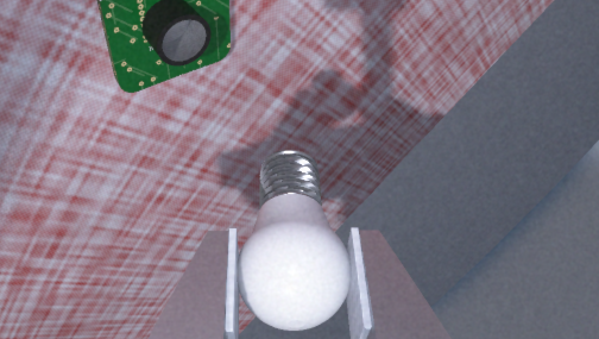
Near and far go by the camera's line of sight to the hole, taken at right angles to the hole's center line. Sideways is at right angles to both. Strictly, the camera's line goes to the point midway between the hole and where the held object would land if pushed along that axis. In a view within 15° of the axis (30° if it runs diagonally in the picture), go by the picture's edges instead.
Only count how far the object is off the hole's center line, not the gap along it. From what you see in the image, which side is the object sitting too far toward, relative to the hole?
The left

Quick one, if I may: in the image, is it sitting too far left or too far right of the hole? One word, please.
left

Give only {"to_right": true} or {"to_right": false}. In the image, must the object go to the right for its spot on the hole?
{"to_right": true}

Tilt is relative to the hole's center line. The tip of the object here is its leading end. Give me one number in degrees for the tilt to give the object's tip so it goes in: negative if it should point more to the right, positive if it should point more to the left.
+25.5°

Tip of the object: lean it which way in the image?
Left

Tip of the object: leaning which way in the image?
Right

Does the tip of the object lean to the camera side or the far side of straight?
It leans to the far side, by 17.4°.
